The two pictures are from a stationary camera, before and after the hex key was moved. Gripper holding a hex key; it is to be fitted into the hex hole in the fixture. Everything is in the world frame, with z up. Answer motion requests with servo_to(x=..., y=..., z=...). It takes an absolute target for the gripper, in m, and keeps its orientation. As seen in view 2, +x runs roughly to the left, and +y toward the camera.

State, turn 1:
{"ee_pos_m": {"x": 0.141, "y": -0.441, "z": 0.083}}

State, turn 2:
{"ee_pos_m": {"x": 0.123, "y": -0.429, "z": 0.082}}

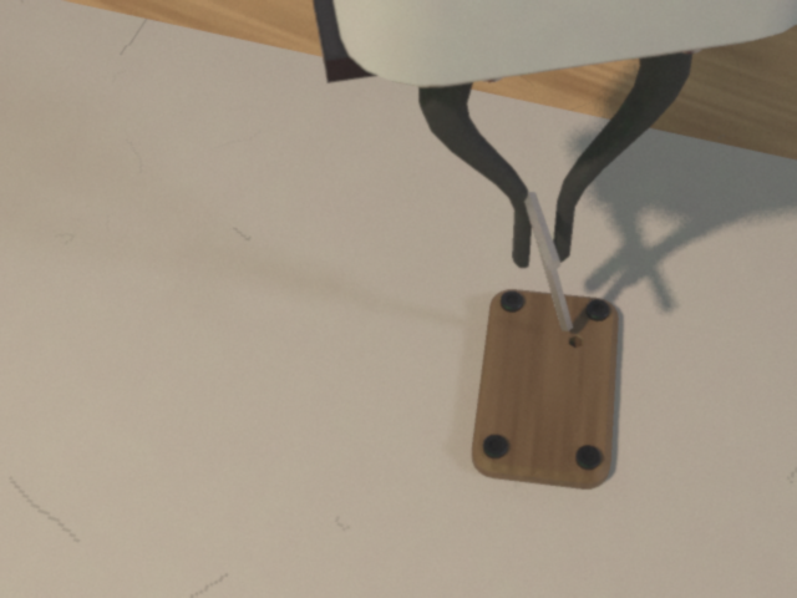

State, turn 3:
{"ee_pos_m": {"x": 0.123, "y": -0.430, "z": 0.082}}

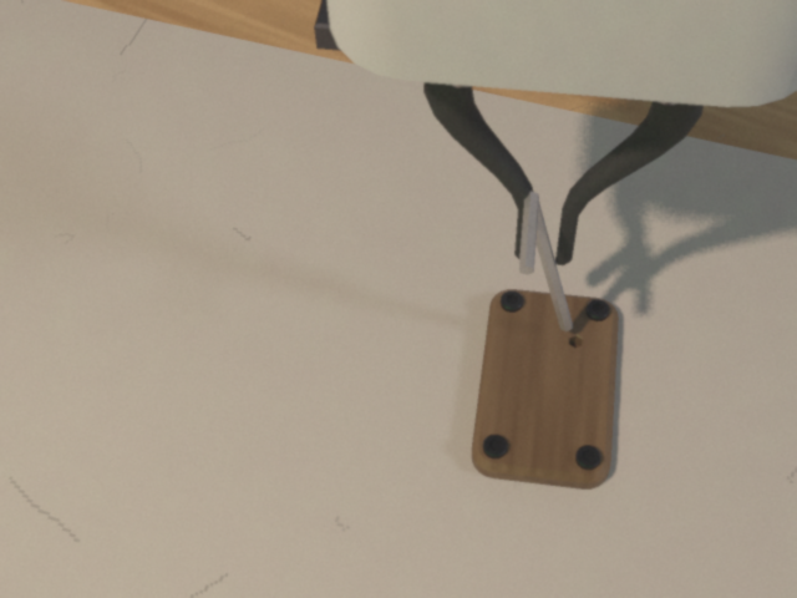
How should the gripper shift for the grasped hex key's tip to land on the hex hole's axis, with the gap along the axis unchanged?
servo_to(x=0.120, y=-0.429, z=0.082)
